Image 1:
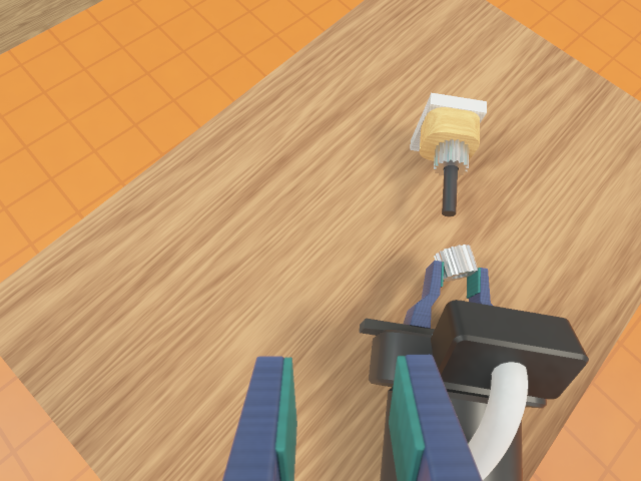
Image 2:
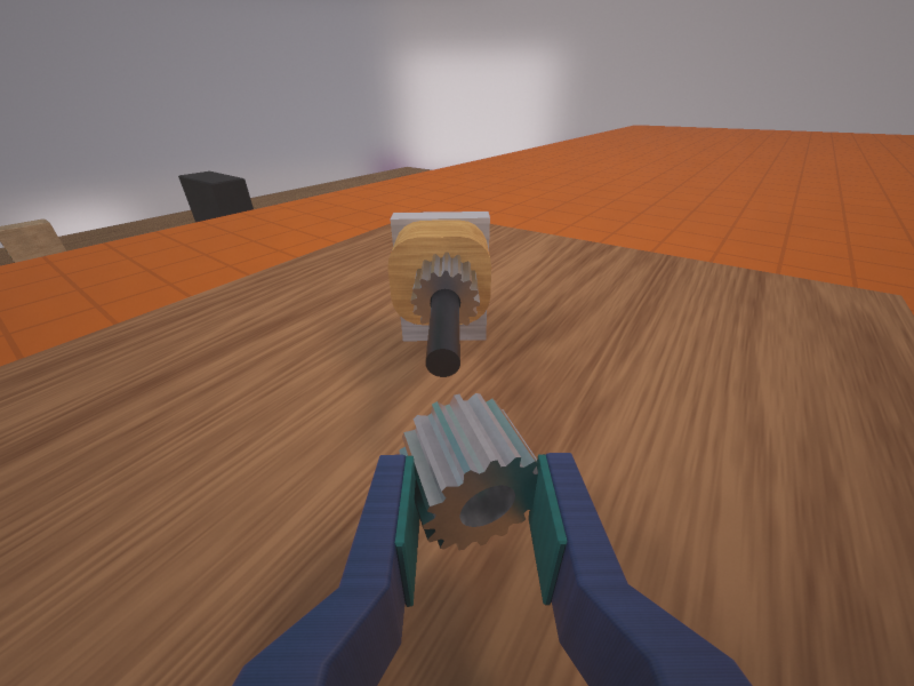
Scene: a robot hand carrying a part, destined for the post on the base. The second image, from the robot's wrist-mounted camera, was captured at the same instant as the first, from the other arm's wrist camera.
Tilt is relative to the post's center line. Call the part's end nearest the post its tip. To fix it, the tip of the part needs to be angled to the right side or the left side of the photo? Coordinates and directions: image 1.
It needs to be angled to the right side.
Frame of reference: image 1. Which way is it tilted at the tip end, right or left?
left
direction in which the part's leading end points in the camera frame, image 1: [-0.20, -0.92, 0.33]
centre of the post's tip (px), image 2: [442, 363]
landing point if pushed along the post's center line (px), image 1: [453, 214]
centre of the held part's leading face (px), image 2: [454, 438]
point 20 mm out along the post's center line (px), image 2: [440, 414]
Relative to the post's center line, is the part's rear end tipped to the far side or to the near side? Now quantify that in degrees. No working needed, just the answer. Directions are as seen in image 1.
7° to the far side
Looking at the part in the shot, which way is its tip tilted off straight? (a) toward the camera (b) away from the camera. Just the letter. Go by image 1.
a
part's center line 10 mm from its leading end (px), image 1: [456, 265]
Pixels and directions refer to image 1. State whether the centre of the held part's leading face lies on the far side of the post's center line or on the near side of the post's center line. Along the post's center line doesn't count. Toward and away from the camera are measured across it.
far side
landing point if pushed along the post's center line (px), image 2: [454, 363]
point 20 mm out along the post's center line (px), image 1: [447, 240]
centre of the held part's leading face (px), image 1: [451, 251]
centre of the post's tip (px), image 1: [448, 213]
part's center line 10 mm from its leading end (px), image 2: [472, 474]
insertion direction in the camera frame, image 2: [-0.01, -0.55, 0.84]
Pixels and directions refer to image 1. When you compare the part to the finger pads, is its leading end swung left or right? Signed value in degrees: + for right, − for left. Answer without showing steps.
-20
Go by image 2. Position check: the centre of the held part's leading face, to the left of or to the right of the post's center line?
right
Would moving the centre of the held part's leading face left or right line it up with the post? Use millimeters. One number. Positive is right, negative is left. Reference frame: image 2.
-3.1
